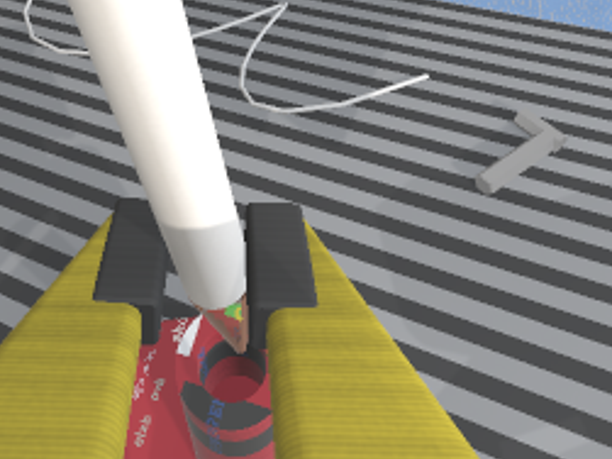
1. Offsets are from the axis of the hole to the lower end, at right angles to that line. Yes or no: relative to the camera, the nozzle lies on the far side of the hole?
No
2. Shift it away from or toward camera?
Away
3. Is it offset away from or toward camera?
Toward
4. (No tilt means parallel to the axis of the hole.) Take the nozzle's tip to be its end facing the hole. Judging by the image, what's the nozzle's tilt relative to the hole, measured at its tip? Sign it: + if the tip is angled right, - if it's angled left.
6°
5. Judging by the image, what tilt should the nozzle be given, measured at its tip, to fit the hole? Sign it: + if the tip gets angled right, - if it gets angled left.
-6°
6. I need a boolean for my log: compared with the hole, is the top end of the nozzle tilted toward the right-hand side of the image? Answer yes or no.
no
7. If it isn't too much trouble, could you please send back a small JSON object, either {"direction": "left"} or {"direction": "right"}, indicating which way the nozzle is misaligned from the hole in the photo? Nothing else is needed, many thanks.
{"direction": "right"}
